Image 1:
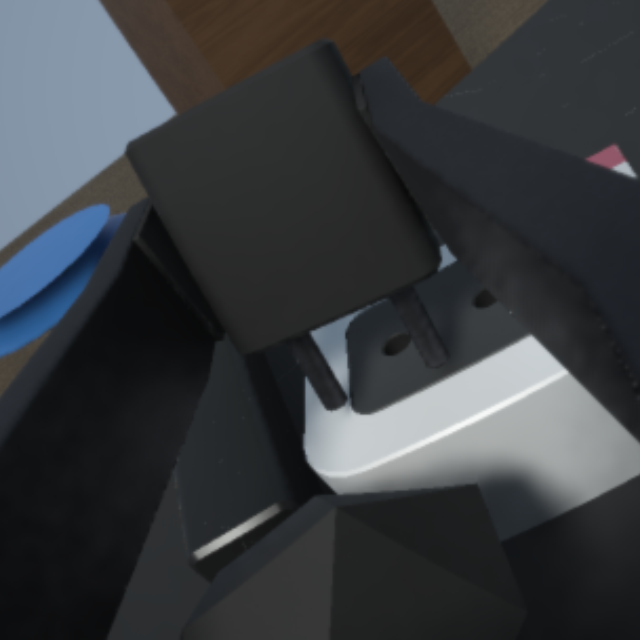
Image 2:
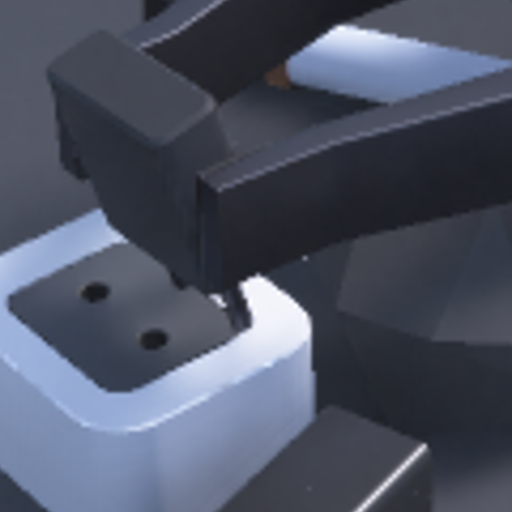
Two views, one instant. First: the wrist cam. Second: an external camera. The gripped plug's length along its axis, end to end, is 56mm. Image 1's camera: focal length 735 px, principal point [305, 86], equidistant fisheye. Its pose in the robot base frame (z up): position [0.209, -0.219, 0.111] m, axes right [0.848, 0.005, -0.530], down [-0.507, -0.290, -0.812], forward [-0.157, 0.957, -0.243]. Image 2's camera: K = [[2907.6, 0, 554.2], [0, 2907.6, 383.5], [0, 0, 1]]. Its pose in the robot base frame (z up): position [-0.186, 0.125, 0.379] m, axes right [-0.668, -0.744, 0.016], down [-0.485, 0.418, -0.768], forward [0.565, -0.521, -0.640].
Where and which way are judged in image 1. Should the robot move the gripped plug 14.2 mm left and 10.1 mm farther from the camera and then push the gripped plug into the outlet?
No. That move goes the wrong way. Swing the gripped plug's tail end 6.3 degrees left and 12.1 degrees closer to the camera, pivoting on its tip. Move the gripped plug 14.2 mm right and 10.1 mm farther from the camera. Then push it straight in.
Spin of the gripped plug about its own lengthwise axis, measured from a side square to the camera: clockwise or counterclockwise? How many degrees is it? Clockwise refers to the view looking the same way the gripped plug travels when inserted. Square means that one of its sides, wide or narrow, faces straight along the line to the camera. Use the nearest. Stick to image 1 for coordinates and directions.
14.2 degrees clockwise
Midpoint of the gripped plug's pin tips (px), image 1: [387, 384]
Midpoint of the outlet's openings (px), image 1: [441, 320]
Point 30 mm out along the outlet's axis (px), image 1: [359, 196]
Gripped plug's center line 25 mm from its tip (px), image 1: [318, 261]
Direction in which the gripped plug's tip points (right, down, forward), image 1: [0.47, 0.88, 0.03]
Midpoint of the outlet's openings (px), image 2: [123, 314]
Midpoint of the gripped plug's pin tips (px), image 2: [214, 304]
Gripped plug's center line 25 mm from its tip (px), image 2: [177, 209]
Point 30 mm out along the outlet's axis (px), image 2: [110, 187]
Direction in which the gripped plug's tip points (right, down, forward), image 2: [0.19, 0.68, 0.71]
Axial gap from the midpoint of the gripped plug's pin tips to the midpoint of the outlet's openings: 2.5 mm
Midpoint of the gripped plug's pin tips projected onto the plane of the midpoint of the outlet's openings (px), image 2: [215, 314]
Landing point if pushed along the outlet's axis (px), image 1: [394, 393]
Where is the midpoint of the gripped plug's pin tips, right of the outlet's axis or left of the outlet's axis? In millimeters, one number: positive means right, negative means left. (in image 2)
17.3
